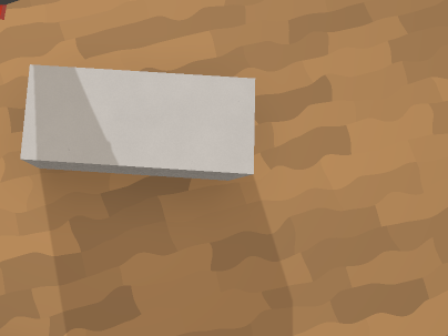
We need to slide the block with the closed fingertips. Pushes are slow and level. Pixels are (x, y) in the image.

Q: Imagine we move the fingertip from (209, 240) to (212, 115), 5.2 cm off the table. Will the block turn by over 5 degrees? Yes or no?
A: Yes

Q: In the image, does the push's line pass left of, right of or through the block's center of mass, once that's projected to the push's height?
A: Right of it

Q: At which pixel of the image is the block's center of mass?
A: (137, 127)

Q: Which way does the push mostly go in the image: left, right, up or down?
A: up
